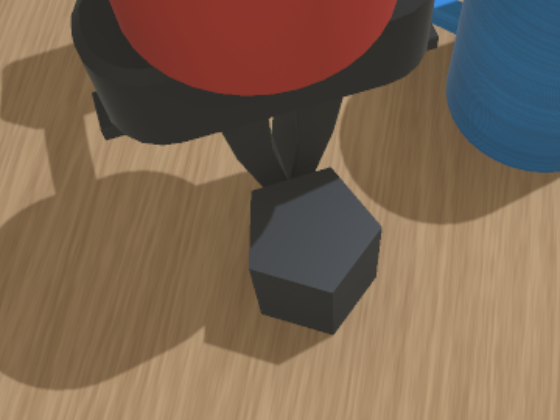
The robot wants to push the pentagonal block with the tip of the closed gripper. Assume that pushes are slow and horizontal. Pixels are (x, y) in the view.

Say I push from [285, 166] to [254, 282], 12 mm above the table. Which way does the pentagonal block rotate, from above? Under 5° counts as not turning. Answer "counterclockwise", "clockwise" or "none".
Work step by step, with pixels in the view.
In the view, it goes mostly down.
The center of mass is at [311, 254]. Projected to the push's height, it's at [312, 266].
The push's line passes left of the center of mass.
Pushing down, left of the center of mass, turns it counterclockwise.
Answer: counterclockwise
